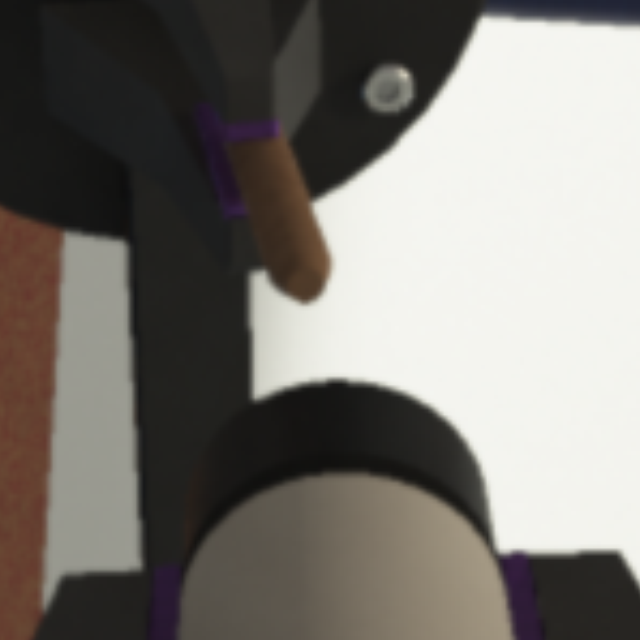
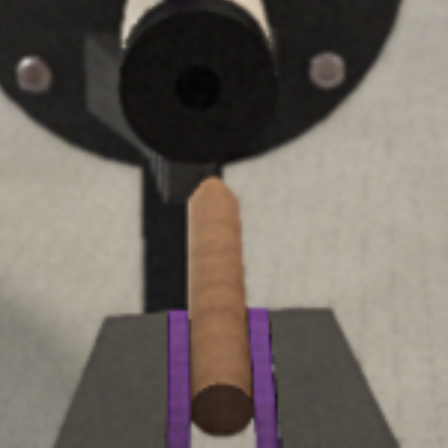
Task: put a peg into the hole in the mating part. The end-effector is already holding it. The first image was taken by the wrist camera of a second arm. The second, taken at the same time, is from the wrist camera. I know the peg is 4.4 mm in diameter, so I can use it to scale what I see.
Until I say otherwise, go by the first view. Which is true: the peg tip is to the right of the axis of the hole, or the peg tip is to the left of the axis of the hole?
left

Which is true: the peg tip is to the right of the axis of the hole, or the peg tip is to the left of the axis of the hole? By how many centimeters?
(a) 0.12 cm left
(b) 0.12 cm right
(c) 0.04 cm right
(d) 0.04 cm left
a

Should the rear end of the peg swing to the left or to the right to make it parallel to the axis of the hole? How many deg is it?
right, 8.7°

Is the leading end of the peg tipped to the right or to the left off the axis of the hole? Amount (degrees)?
right, 8.7°

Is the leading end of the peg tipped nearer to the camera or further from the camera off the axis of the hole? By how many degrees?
nearer, 0.6°

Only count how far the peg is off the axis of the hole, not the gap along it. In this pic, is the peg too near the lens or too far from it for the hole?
Too near

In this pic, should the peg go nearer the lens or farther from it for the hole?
Farther
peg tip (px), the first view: [306, 286]
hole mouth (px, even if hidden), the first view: [337, 512]
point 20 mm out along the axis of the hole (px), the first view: [327, 321]
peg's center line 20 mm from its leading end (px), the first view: [260, 155]
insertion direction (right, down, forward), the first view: [-0.01, 0.28, -0.96]
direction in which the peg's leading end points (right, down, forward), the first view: [0.14, 0.26, -0.96]
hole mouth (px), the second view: [198, 88]
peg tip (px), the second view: [213, 190]
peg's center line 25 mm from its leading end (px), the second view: [221, 384]
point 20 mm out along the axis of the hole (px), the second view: [202, 163]
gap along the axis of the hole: 2.30 cm
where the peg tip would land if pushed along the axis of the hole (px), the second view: [206, 99]
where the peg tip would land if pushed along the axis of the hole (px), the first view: [314, 500]
